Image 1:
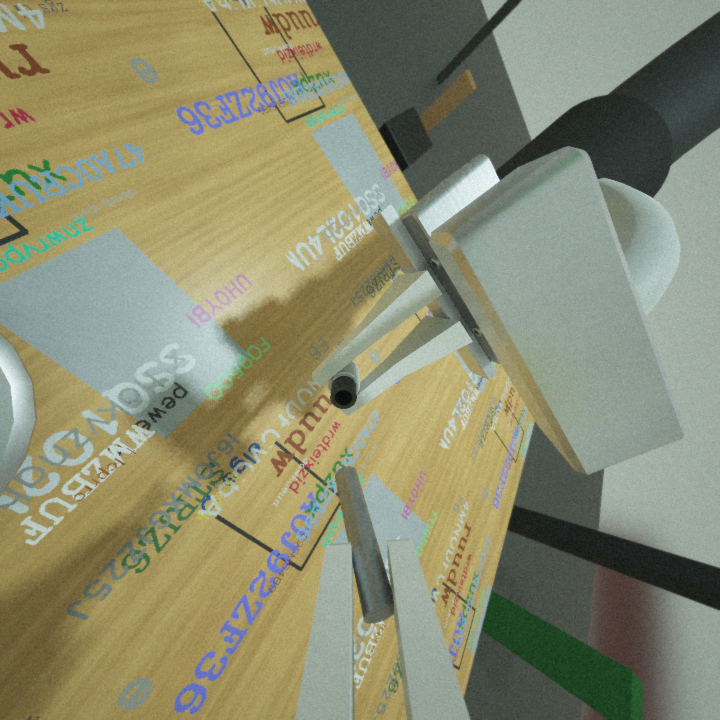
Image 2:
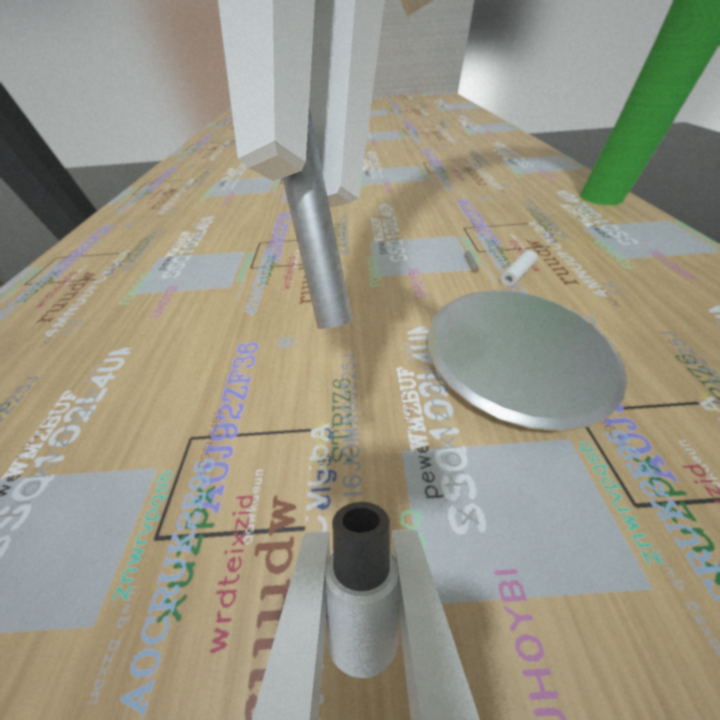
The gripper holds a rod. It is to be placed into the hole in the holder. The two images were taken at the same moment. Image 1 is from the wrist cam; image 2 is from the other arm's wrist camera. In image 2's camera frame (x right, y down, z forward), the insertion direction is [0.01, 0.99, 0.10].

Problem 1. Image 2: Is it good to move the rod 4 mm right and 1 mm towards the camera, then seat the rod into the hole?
Not yet. Swing the rod's back end 11 degrees right and 7 degrees away from the camera, pivoting on its tip. Then make that move, and guide it straight in.

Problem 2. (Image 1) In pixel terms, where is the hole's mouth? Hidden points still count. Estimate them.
[343, 398]

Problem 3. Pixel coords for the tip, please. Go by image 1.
[345, 474]

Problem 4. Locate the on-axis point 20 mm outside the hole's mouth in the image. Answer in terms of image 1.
[342, 430]

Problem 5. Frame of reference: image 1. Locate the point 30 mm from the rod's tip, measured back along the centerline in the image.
[378, 604]

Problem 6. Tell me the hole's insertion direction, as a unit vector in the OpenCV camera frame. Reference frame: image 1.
[-0.03, -0.38, 0.92]

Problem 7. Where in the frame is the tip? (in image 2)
[335, 324]

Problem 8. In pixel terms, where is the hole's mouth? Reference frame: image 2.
[361, 518]

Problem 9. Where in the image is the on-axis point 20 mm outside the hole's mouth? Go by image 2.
[359, 410]

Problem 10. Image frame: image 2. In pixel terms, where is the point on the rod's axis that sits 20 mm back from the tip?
[307, 199]

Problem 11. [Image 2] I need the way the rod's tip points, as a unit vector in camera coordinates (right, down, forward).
[0.20, 0.96, 0.22]

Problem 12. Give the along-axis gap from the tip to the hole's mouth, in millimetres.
35 mm

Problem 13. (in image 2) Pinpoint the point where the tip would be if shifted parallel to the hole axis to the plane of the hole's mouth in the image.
[339, 513]

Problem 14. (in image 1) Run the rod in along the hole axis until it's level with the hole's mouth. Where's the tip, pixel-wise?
[347, 406]

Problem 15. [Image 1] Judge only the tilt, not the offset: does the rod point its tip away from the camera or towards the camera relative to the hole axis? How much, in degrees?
Towards, 4 degrees

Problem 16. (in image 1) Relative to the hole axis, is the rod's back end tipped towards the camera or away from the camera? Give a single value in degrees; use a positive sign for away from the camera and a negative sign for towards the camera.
4
